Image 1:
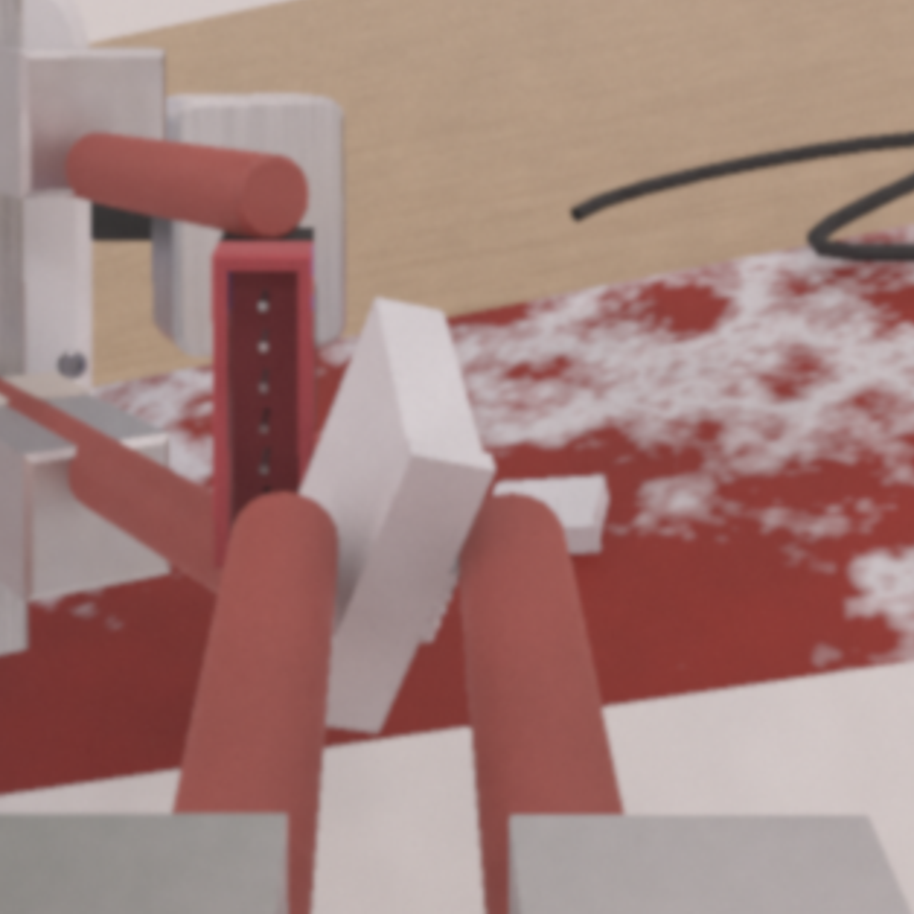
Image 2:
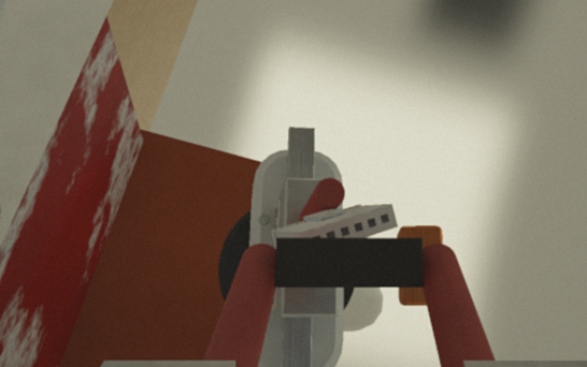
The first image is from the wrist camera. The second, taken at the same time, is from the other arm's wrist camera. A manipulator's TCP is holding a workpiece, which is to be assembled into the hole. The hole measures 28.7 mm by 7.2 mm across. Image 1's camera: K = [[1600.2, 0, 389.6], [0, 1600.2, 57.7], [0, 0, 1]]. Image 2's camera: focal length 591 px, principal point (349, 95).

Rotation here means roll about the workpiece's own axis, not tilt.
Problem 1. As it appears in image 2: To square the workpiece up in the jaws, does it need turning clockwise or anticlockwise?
clockwise
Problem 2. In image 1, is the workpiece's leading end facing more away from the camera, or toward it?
away
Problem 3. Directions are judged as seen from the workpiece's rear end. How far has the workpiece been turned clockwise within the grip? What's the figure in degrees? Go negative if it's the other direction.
19
